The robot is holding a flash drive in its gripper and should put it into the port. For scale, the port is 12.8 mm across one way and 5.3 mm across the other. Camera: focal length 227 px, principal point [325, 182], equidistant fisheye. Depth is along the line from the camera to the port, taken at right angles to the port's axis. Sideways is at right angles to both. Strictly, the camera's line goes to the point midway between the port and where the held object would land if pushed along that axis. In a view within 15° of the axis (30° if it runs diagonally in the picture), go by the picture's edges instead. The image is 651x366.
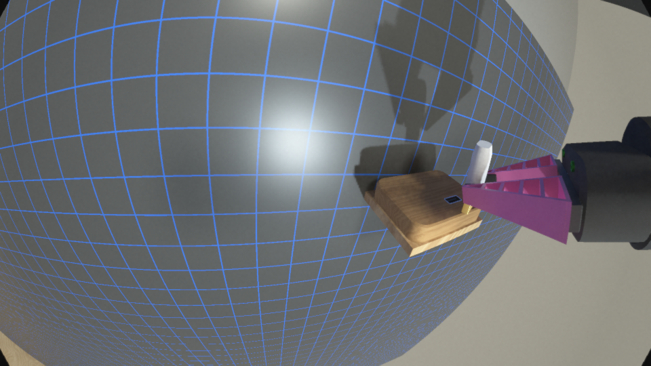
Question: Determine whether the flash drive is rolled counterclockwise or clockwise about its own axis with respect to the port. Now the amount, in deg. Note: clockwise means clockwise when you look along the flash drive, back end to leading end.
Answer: 21° counterclockwise
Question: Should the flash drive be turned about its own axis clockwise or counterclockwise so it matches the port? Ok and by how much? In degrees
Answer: 21° clockwise
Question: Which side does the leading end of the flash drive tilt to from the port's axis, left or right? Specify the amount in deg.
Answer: 5° right
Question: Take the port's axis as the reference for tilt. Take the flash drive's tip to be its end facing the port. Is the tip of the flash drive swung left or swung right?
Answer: It's swung right.
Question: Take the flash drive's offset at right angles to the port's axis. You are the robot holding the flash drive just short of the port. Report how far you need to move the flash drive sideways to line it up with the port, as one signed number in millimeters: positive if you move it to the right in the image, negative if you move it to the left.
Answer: -11 mm
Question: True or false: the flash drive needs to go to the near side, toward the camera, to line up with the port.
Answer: False
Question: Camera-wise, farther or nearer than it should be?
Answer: Nearer
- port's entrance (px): [453, 199]
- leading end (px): [467, 208]
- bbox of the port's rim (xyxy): [444, 195, 461, 203]
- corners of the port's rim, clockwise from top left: [444, 199], [456, 195], [461, 199], [449, 203]
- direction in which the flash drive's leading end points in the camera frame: [0.06, 0.86, 0.51]
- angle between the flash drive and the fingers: 68°
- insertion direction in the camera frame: [-0.04, 0.85, 0.53]
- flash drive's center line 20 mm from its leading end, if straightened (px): [478, 182]
